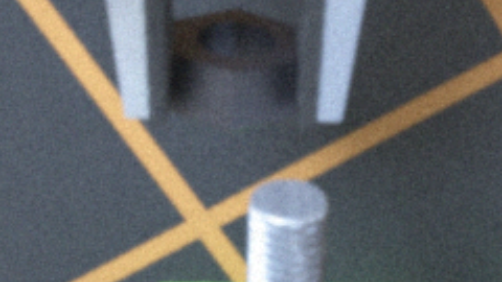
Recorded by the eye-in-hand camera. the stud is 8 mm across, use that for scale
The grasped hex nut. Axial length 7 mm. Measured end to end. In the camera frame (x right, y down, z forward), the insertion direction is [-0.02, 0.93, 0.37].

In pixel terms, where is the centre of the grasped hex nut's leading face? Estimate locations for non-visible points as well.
[231, 97]
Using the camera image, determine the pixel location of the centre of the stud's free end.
[288, 199]
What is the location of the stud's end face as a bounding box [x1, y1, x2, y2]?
[250, 178, 327, 221]
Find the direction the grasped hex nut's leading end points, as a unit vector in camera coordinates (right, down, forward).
[-0.06, 0.93, 0.37]
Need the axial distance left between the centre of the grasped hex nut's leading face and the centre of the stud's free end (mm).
6.2
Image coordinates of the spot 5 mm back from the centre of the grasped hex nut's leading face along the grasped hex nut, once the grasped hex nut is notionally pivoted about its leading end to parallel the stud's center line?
[232, 54]
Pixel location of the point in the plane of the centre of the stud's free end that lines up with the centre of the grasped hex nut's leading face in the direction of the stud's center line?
[231, 149]
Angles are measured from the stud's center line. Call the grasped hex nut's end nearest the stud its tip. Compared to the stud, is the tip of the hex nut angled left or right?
Left.
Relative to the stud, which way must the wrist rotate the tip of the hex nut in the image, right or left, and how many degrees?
Right, 3 degrees
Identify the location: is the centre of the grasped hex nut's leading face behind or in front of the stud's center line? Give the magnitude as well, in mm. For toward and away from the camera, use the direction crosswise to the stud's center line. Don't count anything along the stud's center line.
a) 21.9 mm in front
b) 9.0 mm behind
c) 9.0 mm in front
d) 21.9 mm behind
b
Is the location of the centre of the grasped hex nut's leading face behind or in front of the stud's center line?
Behind
